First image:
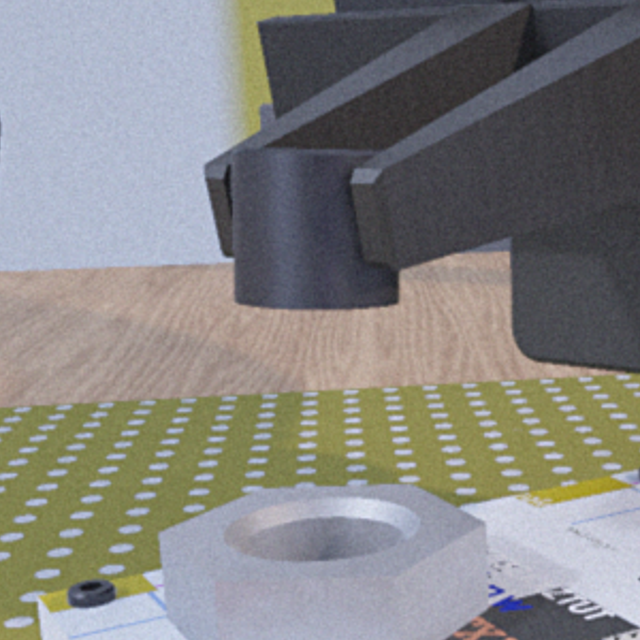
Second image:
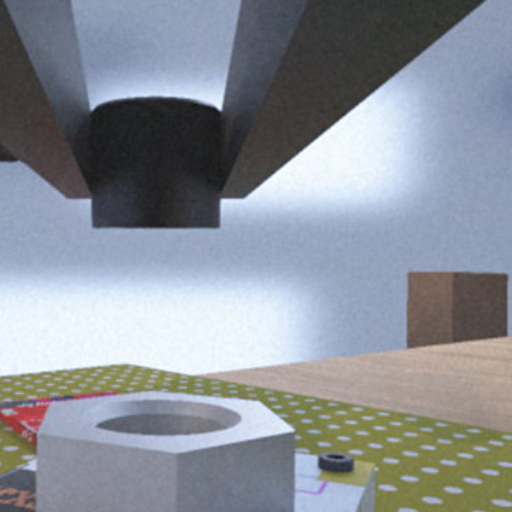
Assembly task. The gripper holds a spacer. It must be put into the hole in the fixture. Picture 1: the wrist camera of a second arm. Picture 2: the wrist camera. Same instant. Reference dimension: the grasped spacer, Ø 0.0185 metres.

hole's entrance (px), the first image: (322, 527)
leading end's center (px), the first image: (317, 301)
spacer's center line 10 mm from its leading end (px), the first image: (316, 211)
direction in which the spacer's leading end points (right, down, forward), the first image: [-0.02, 0.98, 0.20]
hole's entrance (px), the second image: (161, 415)
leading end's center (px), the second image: (156, 228)
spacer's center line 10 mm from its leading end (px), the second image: (156, 158)
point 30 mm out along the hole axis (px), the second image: (163, 207)
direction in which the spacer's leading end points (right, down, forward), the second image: [0.00, 1.00, 0.07]
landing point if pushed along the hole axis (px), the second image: (154, 415)
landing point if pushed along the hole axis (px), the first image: (331, 528)

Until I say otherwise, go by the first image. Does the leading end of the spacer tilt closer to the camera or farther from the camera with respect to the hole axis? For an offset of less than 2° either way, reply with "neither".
closer

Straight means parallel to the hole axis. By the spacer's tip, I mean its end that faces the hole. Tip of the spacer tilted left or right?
Left

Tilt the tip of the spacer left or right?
Right

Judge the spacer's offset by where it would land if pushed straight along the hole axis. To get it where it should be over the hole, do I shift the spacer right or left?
left

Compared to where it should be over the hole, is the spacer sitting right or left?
right

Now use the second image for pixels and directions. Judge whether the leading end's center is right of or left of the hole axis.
left

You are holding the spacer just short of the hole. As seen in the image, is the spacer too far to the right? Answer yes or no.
No
